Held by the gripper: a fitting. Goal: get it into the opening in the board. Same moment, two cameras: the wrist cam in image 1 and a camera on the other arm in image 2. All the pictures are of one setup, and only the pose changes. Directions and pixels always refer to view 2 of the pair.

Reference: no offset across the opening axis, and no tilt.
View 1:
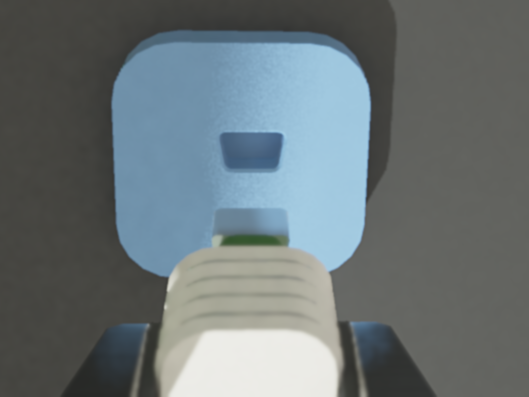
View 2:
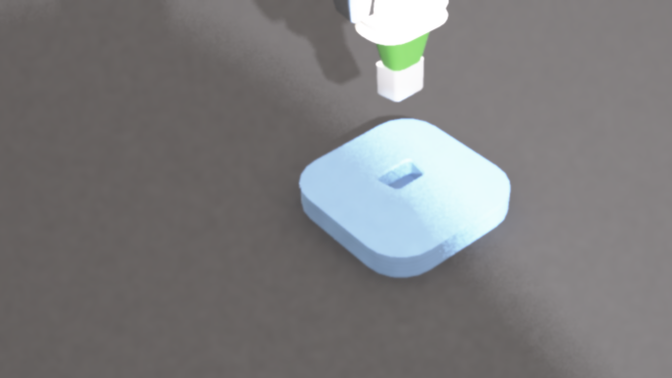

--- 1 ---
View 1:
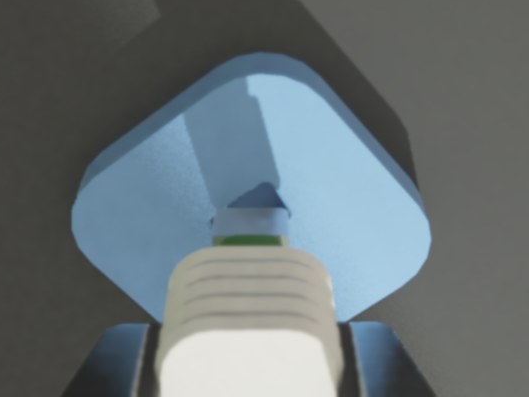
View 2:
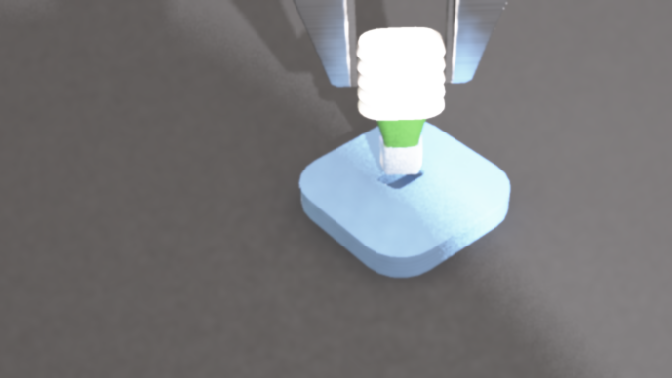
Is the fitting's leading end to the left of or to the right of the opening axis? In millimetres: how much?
Left, 0.1 mm
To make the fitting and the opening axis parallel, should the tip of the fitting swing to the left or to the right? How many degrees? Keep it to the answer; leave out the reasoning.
Left, 0.2 degrees
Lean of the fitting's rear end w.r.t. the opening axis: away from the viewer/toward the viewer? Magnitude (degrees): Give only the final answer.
Away, 7.5 degrees
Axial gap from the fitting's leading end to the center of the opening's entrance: 2.5 mm
